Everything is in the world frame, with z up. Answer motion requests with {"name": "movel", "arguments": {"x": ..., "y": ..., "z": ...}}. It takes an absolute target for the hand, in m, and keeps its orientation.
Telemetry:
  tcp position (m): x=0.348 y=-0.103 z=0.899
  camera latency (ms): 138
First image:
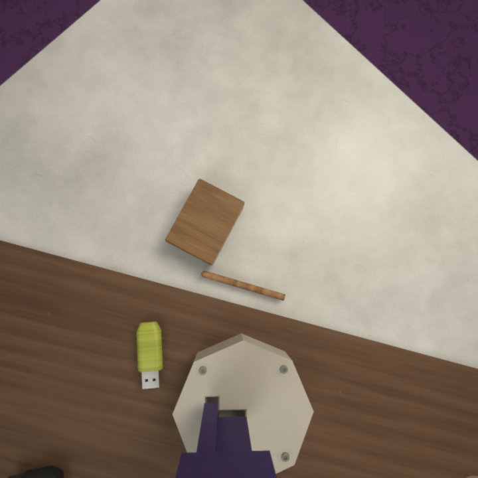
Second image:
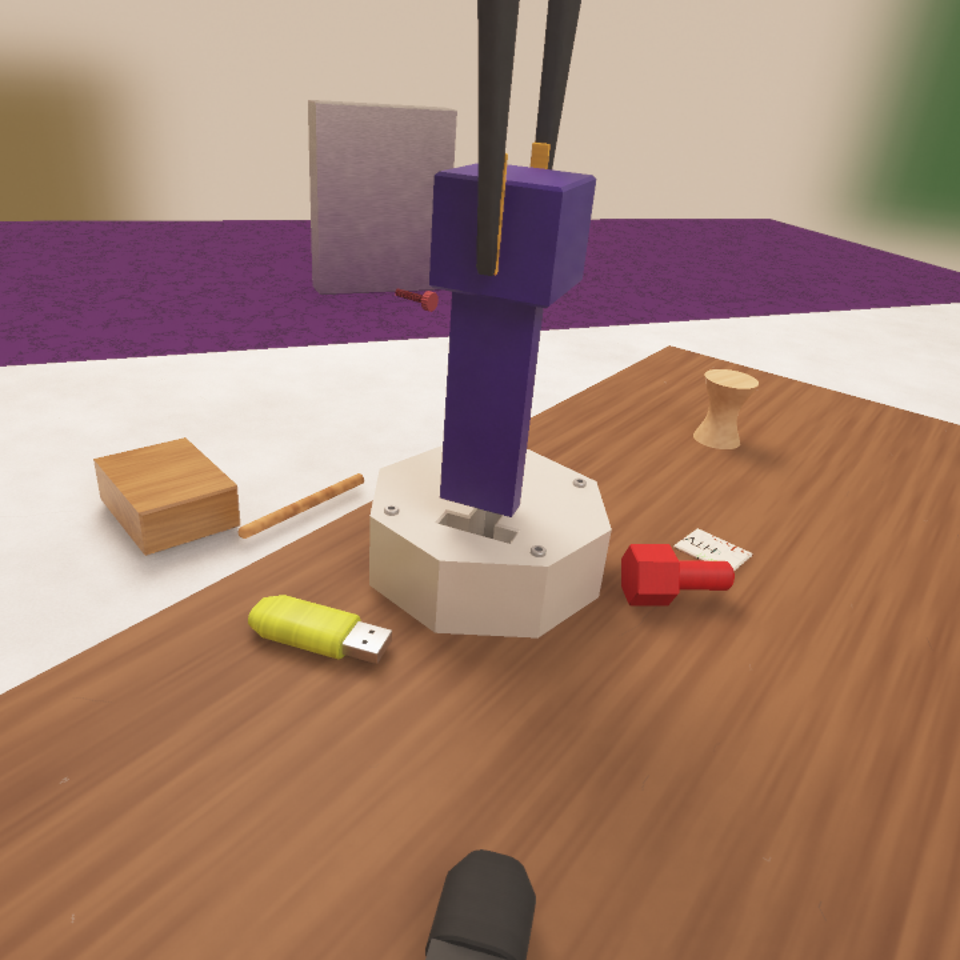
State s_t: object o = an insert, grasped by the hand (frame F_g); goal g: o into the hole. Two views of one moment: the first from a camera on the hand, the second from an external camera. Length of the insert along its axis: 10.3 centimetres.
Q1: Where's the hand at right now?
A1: x=0.348 y=-0.103 z=0.899
